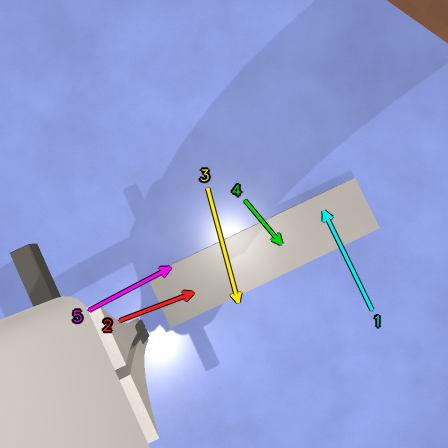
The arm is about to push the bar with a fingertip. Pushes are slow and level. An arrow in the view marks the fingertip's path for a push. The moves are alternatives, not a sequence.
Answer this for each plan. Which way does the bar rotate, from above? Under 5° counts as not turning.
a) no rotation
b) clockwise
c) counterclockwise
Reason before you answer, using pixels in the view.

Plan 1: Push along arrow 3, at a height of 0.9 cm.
Center of mass: (261, 251)
Path: (207, 188) to (238, 301)
Looking along the push, its line passes 2.4 cm right of the center of mass.
Pushing on the right turns it counterclockwise.
Answer: c

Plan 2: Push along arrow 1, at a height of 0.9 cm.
Center of mass: (261, 251)
Path: (371, 309) to (324, 211)
Looking along the push, its line passes 4.9 cm right of the center of mass.
Pushing on the right turns it counterclockwise.
Answer: c
